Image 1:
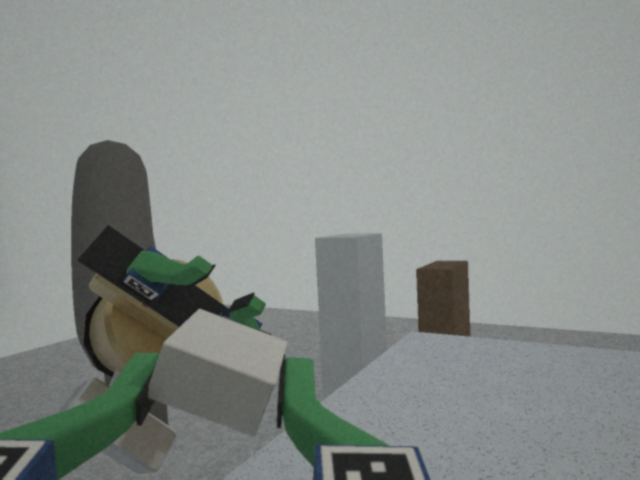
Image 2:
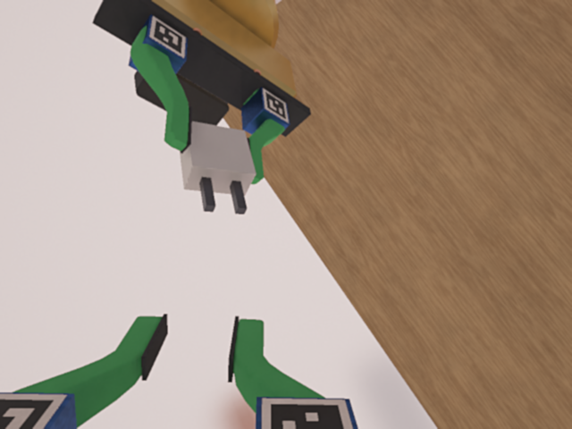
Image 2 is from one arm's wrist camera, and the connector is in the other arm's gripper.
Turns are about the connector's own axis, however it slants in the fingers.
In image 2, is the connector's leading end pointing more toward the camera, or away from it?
toward
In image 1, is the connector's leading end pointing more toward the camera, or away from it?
away
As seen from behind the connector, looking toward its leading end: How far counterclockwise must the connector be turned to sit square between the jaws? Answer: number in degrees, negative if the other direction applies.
+18
